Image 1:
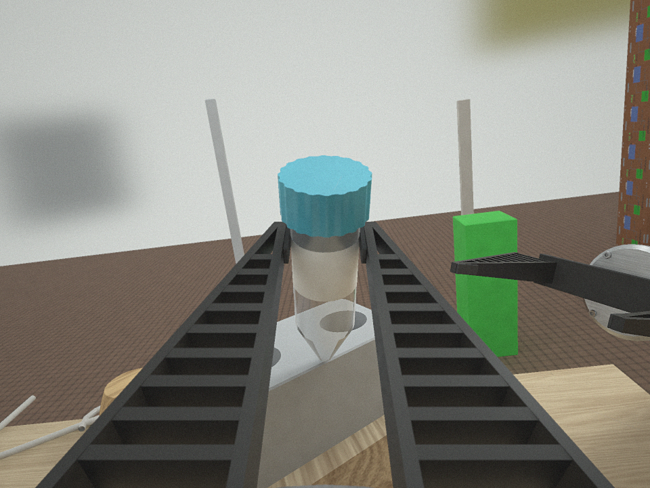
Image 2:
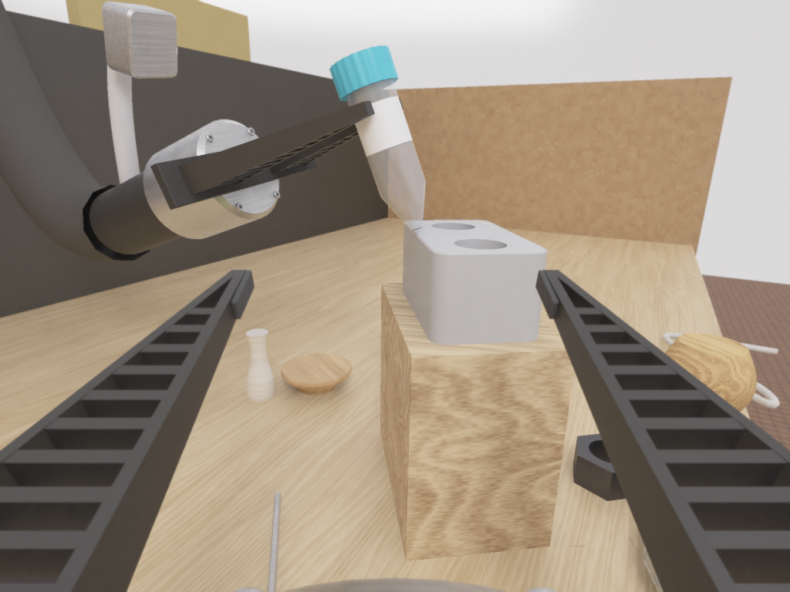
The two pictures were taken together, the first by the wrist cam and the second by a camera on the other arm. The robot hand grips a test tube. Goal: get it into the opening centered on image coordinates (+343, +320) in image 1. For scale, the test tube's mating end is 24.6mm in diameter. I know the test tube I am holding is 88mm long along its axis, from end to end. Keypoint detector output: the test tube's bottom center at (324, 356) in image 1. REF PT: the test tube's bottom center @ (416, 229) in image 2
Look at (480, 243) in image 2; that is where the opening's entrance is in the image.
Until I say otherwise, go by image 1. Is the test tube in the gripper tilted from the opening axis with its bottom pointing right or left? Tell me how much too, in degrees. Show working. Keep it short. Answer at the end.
Bottom at (324, 356)
50 mm back along its center line: (324, 266)
If it were straight, that would be at (309, 248)
The difference has a component of 13.3 px right
At about 2.53 px/mm, that's 13.3 / 2.53 = 5.3 mm
Its rear end leans asin(5.3 / 50) = 6° that way, so its bottom points left
So: 6 deg left
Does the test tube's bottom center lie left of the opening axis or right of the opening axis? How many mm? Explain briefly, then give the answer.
Bottom at (324, 356), opening at (343, 320)
Gap along the axis ≈ 2.4 mm
Pushed straight in, it lands at (325, 360)
Its miss has a component of 22.4 px left
Scale that way ≈ 2.04 px/mm
Offset = 22.4 / 2.04 = 11.0 mm
So: 11.0 mm left
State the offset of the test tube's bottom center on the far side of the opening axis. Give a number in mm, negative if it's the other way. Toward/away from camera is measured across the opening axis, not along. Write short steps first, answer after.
Image 1: bottom at (324, 356), opening at (343, 320)
Image 2: bottom at (416, 229), opening at (480, 243)
Let g be the gap along the axis, d the offset away from image 1's camera, and s the offset to the right in image 1
s ≈ -11.0 mm
In image 1 it looks -14.4 mm out along the axis: 0.9 g + 0.43 d + 0.01 s = -14.4
In image 2 it looks -33.9 mm across the axis (right is positive): 0.97 d - 0.25 s = -33.9
Solving: g = 2.2 mm, d = -37.8 mm
So: -37.8
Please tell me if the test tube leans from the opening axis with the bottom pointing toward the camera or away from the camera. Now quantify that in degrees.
20 deg away
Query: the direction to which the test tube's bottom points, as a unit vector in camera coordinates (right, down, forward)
[0.00, 0.83, 0.56]
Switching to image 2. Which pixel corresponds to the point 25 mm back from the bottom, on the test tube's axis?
(401, 183)
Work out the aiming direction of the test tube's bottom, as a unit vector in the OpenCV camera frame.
[0.33, 0.91, 0.24]
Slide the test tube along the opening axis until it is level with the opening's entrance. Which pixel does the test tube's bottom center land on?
(416, 233)
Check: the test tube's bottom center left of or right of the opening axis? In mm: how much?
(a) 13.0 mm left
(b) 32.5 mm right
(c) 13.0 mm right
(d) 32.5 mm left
d
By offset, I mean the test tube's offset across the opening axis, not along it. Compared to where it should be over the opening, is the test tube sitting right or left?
left
